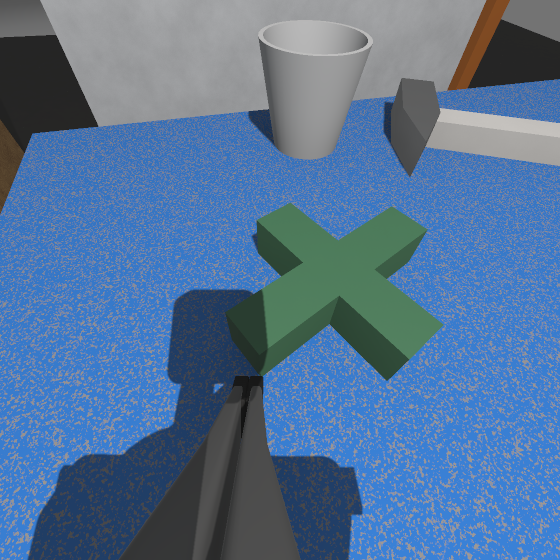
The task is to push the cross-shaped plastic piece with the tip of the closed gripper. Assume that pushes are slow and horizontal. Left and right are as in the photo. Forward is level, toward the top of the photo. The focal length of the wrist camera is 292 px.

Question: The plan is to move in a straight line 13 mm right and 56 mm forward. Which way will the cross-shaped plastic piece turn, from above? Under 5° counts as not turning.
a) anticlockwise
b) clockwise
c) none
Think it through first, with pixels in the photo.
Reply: The push goes from (249, 393) to (279, 289).
In the photo, it goes mostly up.
The center of mass is at (333, 282).
The push's line passes left of the center of mass.
Pushing up, left of the center of mass, turns it clockwise.
Answer: b
